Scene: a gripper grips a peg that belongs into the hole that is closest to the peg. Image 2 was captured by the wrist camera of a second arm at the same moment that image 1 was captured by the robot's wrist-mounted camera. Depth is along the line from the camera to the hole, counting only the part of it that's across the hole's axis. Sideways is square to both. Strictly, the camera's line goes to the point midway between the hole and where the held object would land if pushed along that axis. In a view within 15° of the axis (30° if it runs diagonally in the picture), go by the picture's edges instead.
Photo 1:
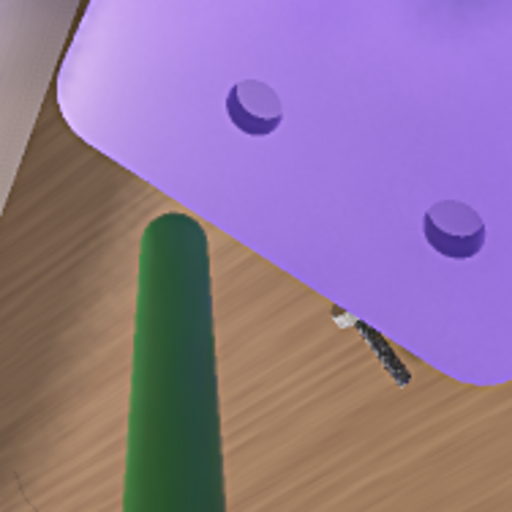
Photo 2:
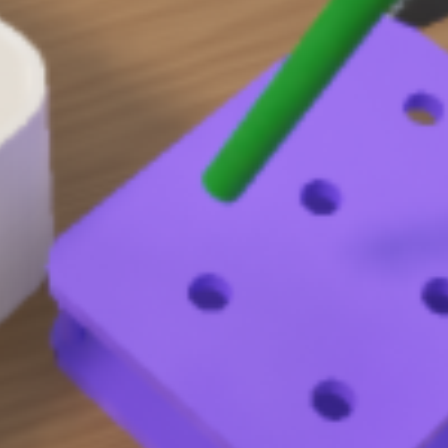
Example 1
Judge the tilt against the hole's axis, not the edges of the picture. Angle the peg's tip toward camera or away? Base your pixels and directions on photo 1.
toward

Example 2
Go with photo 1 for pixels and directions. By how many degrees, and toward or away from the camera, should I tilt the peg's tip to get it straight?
15 degrees, toward the camera.

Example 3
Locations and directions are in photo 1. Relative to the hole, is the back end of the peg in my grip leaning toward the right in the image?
Yes

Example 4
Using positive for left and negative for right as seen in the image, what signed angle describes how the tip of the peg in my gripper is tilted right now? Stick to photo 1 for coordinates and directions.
13°

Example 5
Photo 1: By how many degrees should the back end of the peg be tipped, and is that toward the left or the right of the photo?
13°, toward the left.
